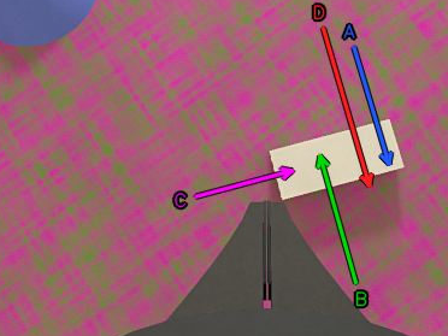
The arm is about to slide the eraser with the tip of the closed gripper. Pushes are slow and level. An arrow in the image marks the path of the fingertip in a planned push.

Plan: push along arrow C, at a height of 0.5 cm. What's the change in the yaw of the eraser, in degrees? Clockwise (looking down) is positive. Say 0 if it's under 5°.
0
